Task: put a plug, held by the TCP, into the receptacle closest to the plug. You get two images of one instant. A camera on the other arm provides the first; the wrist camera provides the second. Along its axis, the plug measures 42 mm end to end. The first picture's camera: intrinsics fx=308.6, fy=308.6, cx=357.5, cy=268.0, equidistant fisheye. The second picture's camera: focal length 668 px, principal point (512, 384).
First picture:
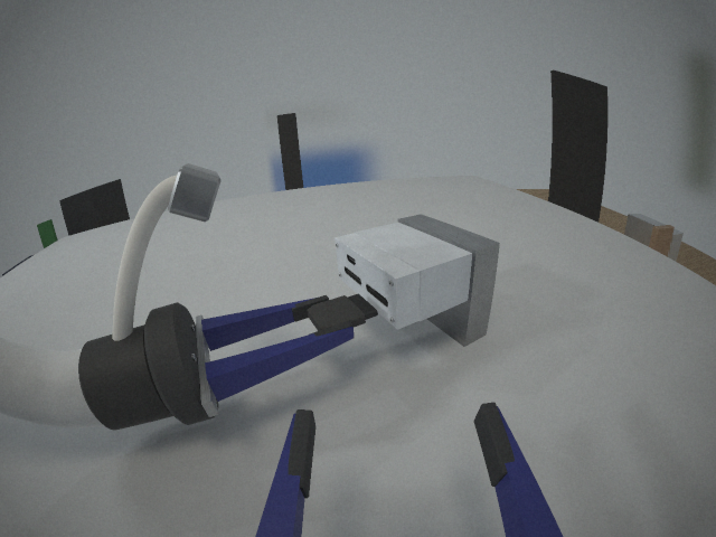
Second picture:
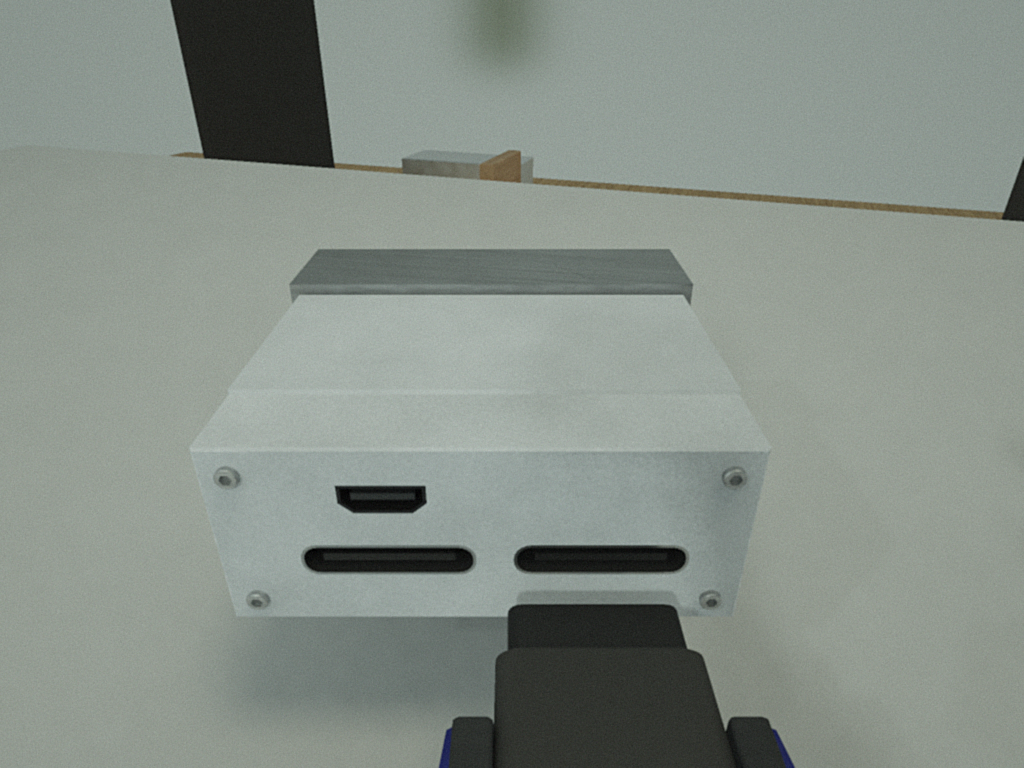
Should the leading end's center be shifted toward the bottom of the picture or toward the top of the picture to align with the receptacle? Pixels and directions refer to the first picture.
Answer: Up
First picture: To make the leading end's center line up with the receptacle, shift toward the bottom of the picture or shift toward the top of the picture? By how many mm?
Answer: Up, 4.3 mm
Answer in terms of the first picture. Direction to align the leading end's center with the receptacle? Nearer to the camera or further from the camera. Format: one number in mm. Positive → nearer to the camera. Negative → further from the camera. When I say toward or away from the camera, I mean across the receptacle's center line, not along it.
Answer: +5.4
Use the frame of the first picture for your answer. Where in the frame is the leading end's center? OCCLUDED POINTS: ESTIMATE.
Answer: (367, 304)
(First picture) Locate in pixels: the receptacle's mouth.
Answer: (376, 294)
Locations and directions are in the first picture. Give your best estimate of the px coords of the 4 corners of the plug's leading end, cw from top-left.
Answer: (357, 292), (377, 310), (378, 316), (358, 298)
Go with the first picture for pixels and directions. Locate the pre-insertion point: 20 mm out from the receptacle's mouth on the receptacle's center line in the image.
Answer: (351, 303)
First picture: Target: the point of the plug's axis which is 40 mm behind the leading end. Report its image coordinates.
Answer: (316, 321)
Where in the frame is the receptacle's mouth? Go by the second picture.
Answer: (601, 559)
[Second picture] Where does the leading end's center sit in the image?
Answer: (592, 613)
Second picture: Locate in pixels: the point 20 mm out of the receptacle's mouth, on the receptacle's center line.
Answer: (616, 650)
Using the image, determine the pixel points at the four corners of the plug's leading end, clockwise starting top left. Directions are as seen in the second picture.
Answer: (508, 603), (677, 603), (674, 624), (508, 624)
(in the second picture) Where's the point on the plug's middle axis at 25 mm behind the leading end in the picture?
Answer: (610, 747)
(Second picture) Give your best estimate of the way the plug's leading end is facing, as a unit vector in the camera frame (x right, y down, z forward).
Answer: [0.00, -0.48, 0.88]
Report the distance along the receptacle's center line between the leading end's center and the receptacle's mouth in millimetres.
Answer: 6.7 mm
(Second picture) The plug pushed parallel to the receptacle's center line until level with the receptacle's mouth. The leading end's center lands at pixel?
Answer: (588, 585)
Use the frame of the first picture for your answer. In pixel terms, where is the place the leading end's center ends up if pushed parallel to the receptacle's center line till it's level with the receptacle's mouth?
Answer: (375, 301)
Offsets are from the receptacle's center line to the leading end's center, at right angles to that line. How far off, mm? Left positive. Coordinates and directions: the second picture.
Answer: 3.1 mm
